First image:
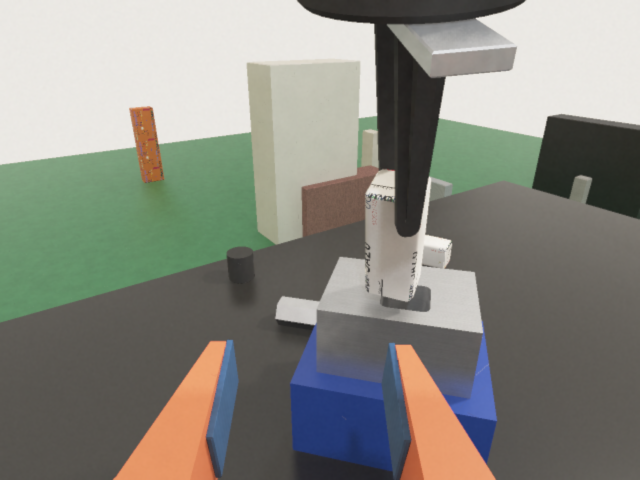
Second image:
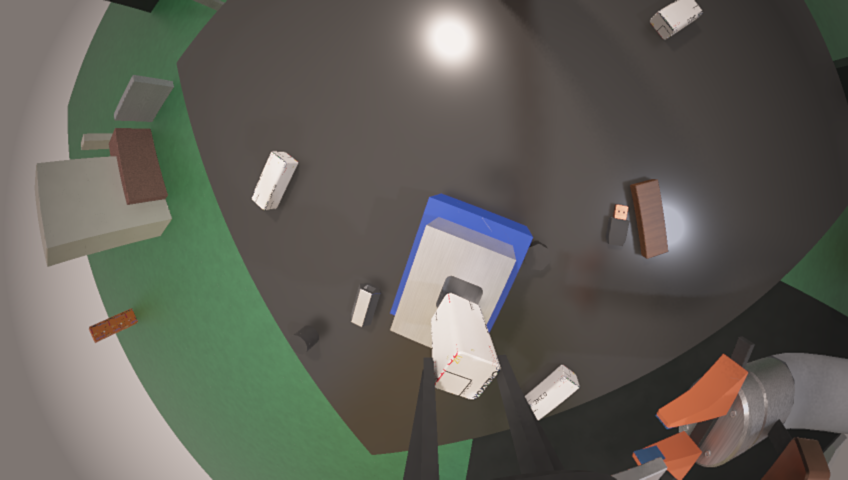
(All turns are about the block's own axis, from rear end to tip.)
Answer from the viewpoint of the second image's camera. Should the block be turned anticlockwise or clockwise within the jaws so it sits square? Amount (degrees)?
Anticlockwise, 27 deg

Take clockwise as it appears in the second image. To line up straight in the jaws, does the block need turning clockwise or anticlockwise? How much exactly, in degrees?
Anticlockwise, 27 deg
